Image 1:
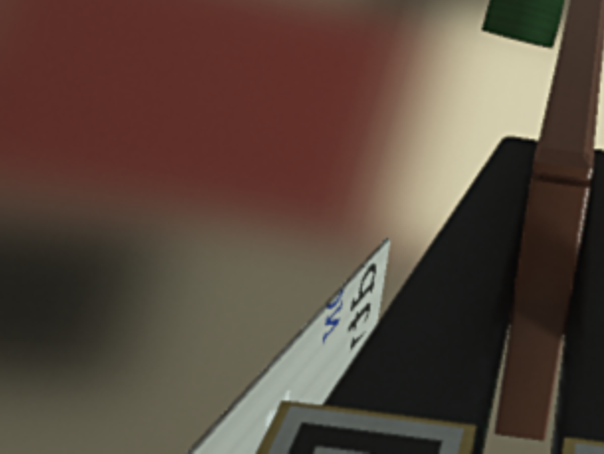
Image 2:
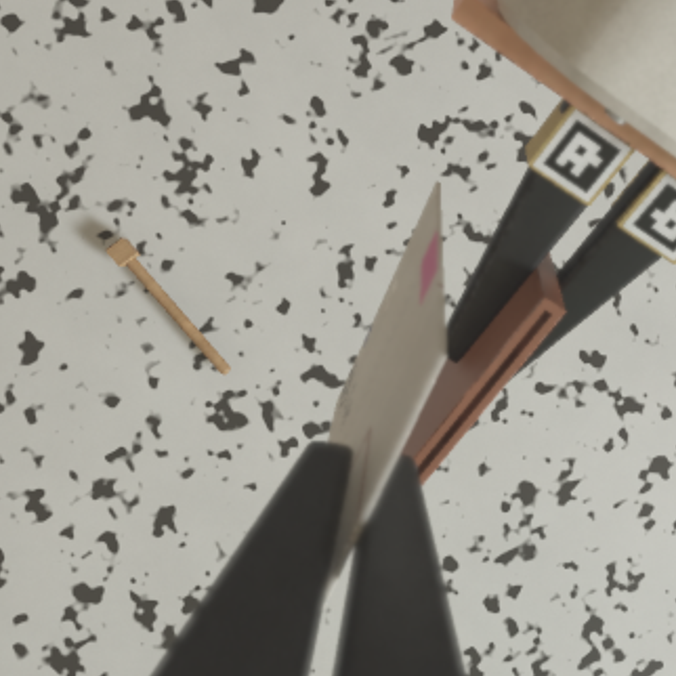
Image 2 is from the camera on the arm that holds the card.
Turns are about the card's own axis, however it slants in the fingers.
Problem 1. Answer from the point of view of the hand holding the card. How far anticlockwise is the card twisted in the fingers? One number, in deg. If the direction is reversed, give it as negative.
-13
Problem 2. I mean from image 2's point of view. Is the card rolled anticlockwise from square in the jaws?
no
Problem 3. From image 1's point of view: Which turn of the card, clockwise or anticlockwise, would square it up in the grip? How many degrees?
clockwise, 13°
